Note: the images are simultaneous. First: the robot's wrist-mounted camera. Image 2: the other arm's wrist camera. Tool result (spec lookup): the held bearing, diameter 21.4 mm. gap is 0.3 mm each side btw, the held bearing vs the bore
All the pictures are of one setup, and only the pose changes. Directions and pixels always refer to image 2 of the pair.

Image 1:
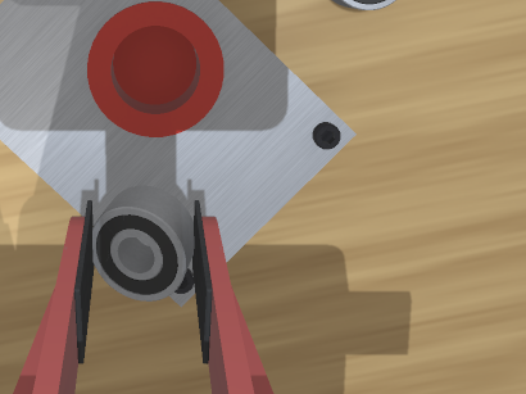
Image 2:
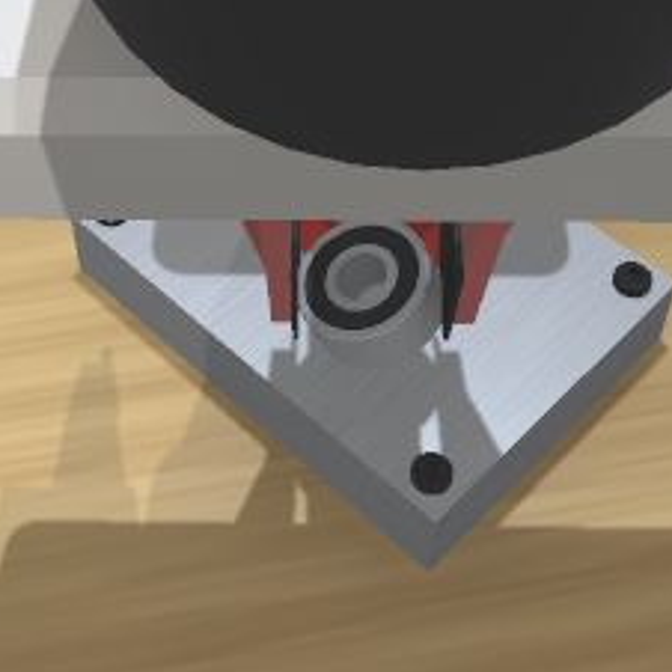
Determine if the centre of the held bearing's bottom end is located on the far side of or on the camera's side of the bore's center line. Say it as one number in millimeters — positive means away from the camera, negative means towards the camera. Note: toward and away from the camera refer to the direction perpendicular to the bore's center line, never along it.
-33
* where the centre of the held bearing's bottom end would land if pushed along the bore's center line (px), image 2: [375, 360]
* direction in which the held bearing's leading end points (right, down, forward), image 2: [0.35, 0.57, 0.75]
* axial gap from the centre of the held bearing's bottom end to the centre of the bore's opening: 15 mm

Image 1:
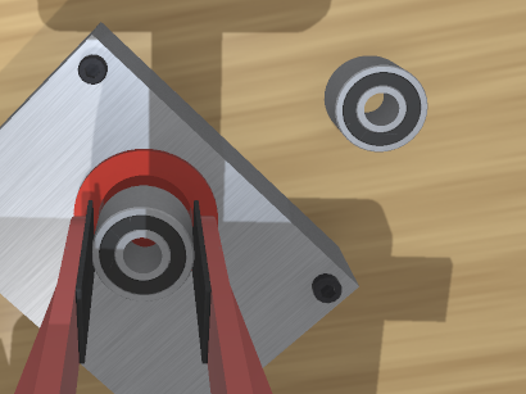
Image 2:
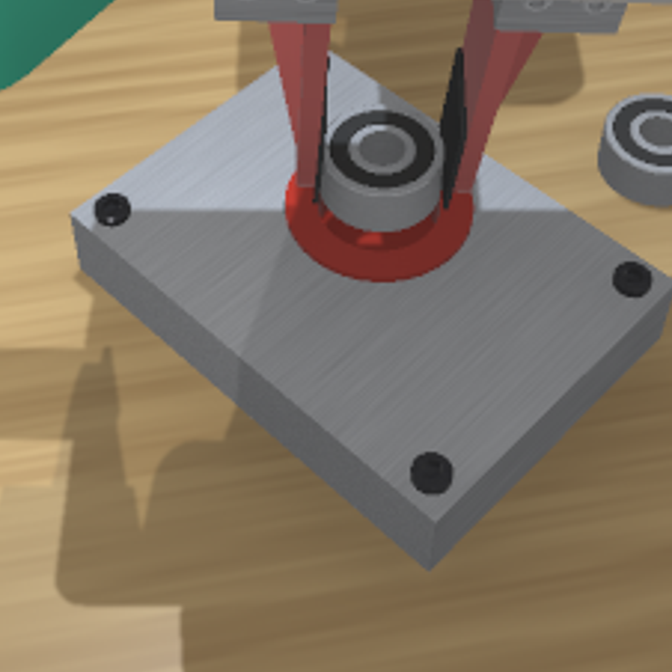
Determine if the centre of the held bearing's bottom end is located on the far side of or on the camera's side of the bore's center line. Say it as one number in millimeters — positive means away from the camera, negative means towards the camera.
0
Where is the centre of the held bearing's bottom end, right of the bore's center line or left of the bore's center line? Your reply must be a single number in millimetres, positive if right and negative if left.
0
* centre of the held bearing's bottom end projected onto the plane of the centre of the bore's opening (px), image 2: [379, 202]
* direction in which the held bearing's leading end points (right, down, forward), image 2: [0.03, 0.68, 0.73]
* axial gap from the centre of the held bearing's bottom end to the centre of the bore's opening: 5 mm

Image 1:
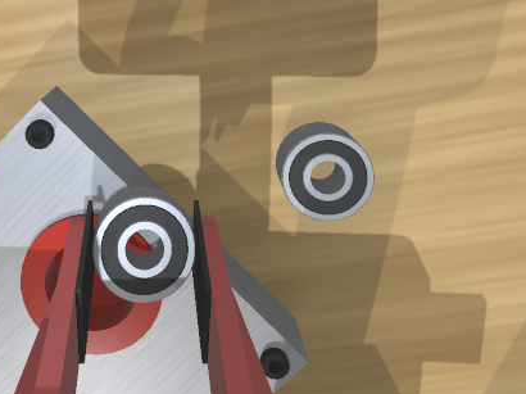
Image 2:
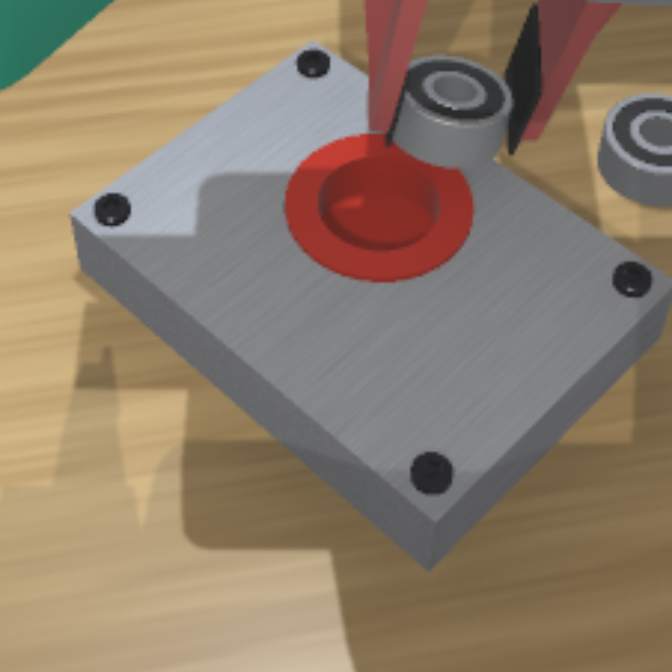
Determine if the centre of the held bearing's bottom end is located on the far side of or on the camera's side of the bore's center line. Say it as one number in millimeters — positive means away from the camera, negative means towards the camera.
16
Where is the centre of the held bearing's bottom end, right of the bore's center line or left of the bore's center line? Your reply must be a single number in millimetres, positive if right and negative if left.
11
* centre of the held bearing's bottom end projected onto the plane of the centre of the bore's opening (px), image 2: [442, 143]
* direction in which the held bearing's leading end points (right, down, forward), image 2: [-0.13, 0.78, 0.61]
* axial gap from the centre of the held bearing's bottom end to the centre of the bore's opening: 3 mm

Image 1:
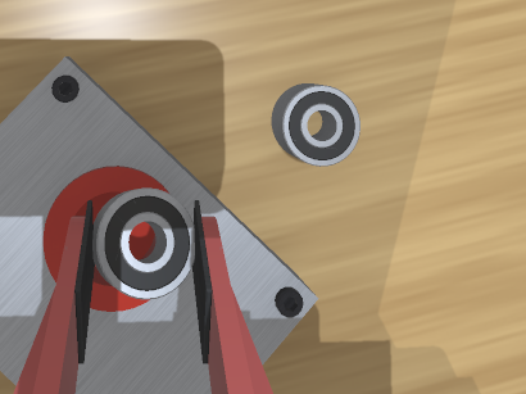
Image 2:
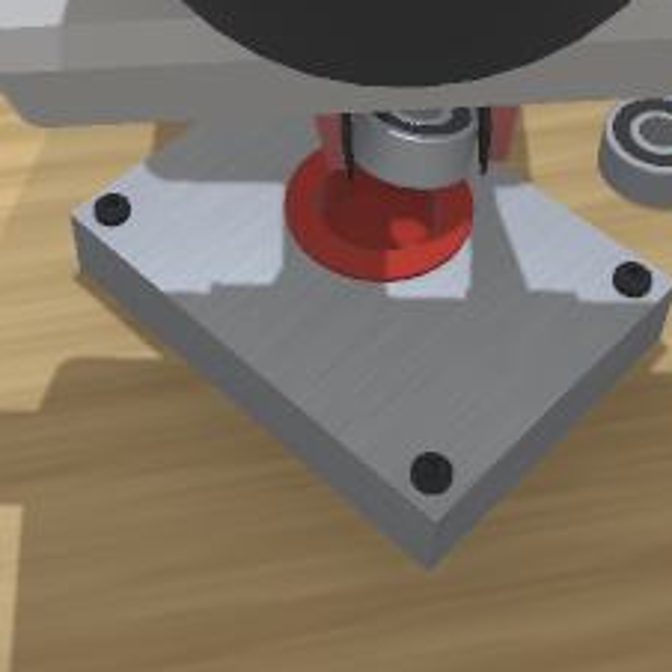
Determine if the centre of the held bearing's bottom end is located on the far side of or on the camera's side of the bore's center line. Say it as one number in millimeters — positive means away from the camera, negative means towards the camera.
3
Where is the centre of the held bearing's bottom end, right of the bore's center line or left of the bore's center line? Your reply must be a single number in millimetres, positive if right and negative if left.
5
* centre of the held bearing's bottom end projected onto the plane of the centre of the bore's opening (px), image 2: [406, 190]
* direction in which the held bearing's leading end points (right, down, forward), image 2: [-0.12, 0.84, 0.53]
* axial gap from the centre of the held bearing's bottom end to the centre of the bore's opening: 10 mm

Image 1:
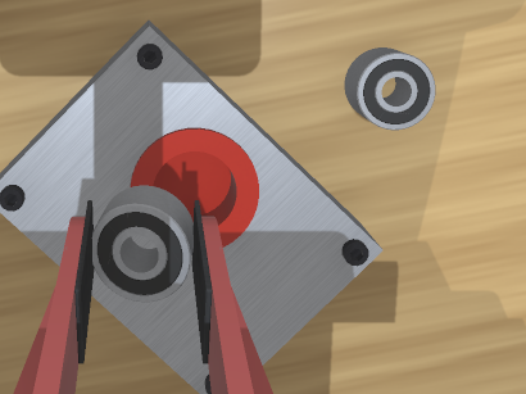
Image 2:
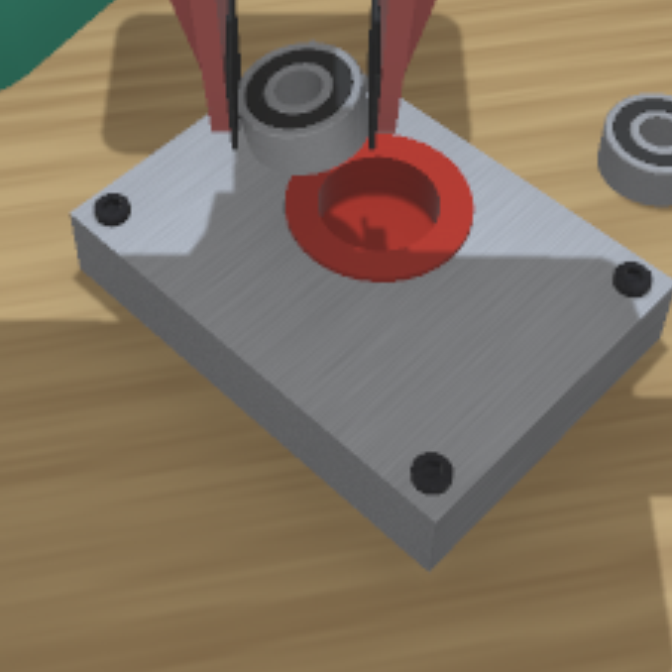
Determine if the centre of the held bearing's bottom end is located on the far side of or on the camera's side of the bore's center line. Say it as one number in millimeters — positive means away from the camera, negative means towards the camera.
-1
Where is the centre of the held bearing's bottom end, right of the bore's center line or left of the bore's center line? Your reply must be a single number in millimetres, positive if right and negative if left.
-12
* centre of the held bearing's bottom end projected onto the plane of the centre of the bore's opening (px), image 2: [309, 203]
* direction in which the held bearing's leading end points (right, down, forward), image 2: [0.21, 0.66, 0.72]
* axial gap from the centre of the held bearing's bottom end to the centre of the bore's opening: 20 mm

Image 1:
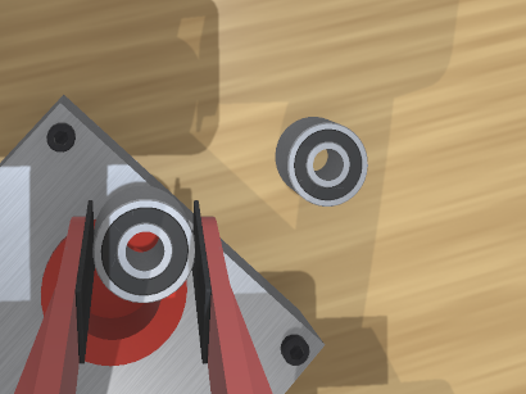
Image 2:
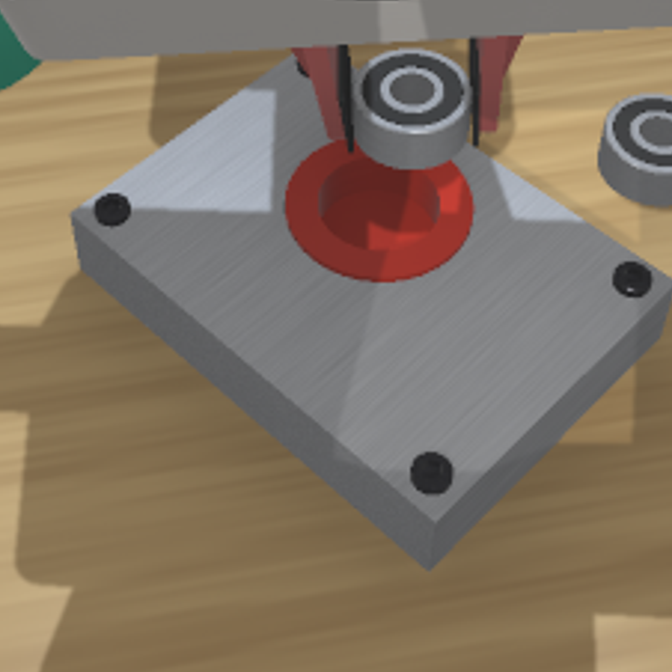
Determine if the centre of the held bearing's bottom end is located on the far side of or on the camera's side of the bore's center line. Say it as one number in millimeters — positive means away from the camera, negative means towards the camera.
15
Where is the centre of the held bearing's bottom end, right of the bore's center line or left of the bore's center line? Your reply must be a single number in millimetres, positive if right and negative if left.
5
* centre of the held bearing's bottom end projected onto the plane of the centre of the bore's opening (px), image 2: [409, 142]
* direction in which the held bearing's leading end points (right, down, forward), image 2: [0.04, 0.68, 0.73]
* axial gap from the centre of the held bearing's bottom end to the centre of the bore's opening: 4 mm
